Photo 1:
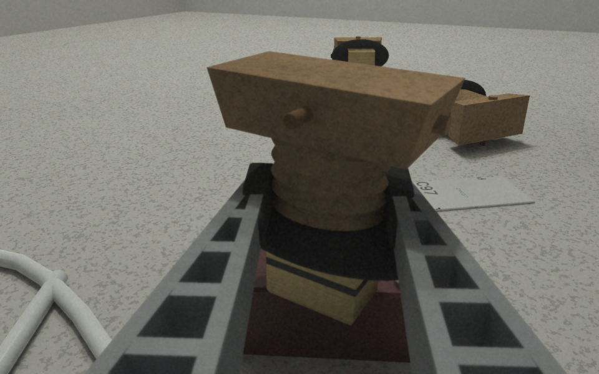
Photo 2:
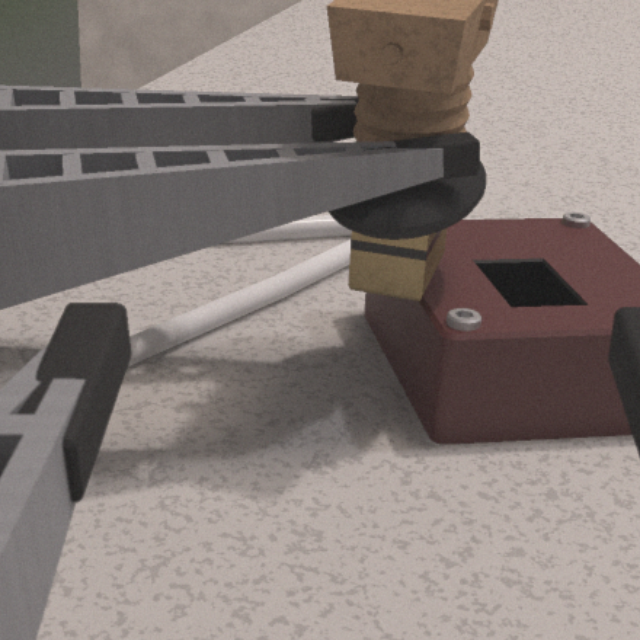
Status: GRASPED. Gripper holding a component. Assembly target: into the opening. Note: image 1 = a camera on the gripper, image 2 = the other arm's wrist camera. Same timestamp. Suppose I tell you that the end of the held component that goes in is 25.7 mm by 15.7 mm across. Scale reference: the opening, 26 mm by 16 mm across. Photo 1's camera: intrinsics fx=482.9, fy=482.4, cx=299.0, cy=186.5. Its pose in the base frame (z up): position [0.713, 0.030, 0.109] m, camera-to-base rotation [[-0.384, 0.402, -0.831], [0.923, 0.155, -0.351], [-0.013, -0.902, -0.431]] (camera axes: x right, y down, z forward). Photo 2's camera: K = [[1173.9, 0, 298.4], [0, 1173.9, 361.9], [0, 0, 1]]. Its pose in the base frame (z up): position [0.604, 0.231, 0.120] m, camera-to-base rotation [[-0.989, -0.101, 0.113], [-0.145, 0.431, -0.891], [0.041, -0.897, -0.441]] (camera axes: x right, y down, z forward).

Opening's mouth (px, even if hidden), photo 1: [333, 241]
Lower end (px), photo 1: [321, 292]
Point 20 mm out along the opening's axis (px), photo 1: [335, 186]
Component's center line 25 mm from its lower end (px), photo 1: [326, 212]
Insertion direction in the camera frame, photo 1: [0.01, 0.90, 0.43]
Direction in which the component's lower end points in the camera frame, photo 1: [-0.02, 0.90, 0.44]
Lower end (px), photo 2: [397, 273]
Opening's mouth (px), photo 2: [528, 281]
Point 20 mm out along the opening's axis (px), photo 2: [540, 194]
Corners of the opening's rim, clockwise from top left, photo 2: [475, 260], [542, 259], [585, 303], [512, 306]
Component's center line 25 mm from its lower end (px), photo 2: [407, 162]
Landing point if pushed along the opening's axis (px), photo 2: [396, 280]
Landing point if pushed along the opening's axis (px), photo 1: [321, 297]
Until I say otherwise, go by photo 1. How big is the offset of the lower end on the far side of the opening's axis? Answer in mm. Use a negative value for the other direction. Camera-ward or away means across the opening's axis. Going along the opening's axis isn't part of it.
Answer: -29
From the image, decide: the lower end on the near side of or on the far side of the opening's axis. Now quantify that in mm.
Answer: Near side, 29 mm
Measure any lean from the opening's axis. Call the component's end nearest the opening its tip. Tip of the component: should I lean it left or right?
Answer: Right.
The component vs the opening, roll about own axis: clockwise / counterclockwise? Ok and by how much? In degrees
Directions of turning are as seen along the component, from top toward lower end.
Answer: Clockwise, 26°
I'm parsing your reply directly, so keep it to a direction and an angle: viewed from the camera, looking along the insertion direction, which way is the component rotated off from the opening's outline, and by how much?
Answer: clockwise 26°
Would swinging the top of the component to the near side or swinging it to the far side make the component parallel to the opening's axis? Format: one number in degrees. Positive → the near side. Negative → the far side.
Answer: 0
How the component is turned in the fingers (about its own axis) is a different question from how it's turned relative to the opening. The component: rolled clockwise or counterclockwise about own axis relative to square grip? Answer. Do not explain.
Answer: Clockwise
